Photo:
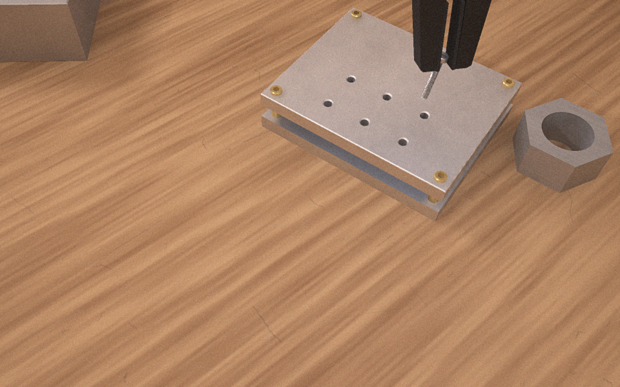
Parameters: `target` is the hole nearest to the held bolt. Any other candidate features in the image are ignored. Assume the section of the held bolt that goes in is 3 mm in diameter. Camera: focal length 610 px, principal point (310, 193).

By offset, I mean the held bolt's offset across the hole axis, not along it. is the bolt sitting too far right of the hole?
no
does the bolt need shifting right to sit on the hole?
yes
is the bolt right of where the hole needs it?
no
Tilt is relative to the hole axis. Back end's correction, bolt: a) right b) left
b
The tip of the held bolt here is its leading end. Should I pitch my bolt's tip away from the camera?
Yes.
